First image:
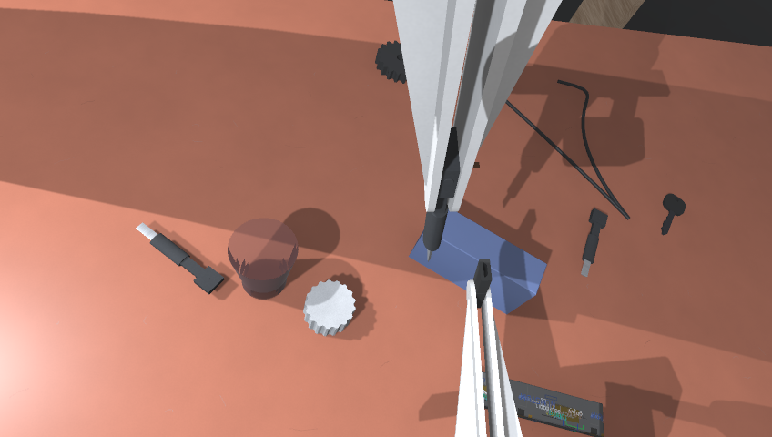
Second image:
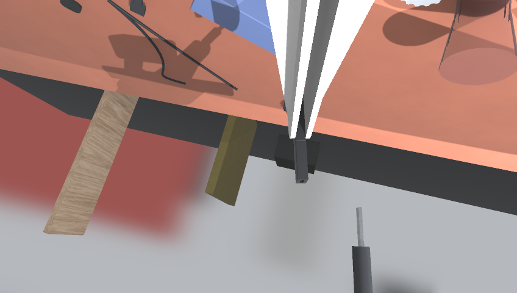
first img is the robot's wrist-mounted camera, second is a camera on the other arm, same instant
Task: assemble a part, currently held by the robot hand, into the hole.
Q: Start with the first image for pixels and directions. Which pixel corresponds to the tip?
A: [428, 255]

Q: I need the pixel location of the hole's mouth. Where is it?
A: [485, 269]

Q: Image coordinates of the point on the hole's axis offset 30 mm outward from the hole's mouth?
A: [497, 237]

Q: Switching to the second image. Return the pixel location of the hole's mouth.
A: [301, 181]

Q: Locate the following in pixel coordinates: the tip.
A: [358, 207]

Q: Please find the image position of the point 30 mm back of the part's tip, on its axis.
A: [363, 289]

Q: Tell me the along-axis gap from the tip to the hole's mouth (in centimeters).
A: 1.1 cm

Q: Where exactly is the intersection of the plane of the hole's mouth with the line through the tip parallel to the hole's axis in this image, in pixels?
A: [355, 181]

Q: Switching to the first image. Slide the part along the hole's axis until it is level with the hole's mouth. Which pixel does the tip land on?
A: [428, 265]

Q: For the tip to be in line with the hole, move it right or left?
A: right

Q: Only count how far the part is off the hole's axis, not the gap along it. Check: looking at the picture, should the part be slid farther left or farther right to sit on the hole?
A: Farther right

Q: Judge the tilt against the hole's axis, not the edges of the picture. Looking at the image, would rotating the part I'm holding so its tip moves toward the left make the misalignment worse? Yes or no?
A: Yes

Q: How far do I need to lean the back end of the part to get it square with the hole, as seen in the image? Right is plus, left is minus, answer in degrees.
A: -3°
